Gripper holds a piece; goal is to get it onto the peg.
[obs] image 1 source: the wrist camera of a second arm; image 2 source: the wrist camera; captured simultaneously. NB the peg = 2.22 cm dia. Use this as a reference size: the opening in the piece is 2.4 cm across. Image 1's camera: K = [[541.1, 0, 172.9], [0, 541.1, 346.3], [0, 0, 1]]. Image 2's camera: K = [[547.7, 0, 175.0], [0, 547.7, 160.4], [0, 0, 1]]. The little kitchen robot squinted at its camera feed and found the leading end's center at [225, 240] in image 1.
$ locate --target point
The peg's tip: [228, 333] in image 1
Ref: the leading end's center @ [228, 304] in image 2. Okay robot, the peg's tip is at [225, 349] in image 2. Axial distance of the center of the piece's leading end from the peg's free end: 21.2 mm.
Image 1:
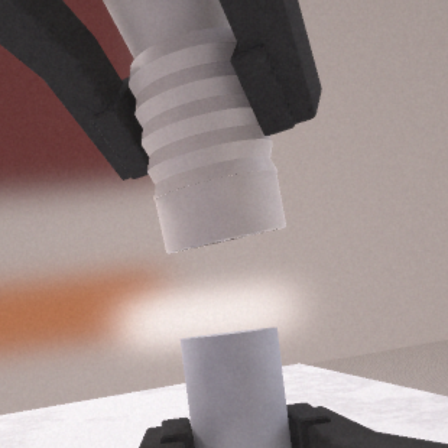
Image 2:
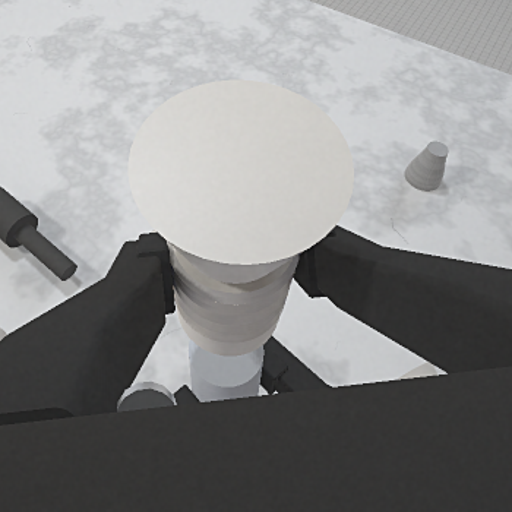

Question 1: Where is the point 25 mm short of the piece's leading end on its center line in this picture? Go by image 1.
[203, 129]

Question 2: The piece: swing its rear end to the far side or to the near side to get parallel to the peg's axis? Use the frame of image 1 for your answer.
far side

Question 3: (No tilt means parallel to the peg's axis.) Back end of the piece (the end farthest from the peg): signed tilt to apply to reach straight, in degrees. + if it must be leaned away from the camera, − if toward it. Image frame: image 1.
8°

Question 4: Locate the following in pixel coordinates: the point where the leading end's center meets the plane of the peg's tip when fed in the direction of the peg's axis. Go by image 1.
[236, 331]

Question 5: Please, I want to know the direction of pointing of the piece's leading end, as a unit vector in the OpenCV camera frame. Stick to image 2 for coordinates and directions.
[0.05, 0.58, 0.81]

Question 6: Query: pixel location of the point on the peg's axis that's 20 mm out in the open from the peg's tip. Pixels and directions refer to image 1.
[217, 245]

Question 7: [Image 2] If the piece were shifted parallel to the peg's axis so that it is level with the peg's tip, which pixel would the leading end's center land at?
[227, 340]

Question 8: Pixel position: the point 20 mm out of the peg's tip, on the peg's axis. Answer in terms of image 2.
[226, 316]

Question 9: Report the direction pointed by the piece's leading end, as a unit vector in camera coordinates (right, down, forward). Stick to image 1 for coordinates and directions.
[0.21, 0.96, 0.16]

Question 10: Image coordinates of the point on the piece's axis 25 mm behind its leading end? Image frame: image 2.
[231, 265]

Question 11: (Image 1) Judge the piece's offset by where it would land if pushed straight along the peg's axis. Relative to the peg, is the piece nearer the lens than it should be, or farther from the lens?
Farther

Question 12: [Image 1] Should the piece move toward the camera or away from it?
toward
